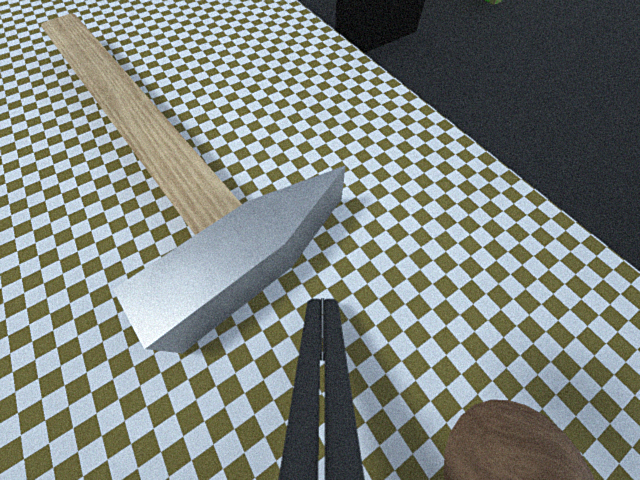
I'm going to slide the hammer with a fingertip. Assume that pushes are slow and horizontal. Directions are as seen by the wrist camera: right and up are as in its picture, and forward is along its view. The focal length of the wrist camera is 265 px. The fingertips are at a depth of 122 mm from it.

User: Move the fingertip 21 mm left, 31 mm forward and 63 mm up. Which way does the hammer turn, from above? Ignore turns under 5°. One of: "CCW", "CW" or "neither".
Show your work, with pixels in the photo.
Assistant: The push goes from (322, 301) to (284, 179).
In the photo, it goes mostly up.
The center of mass is at (220, 233). Projected to the push's height, it's at (223, 236).
The push's line passes right of the center of mass.
Pushing up, right of the center of mass, turns it counterclockwise.
Answer: CCW

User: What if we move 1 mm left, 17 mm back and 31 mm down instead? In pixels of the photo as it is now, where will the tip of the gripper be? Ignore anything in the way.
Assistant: (320, 390)

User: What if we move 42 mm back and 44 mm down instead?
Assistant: (324, 479)

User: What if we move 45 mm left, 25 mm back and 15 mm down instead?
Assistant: (200, 358)

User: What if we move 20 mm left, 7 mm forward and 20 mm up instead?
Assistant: (280, 256)

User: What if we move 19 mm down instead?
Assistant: (322, 342)

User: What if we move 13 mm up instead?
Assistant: (322, 273)
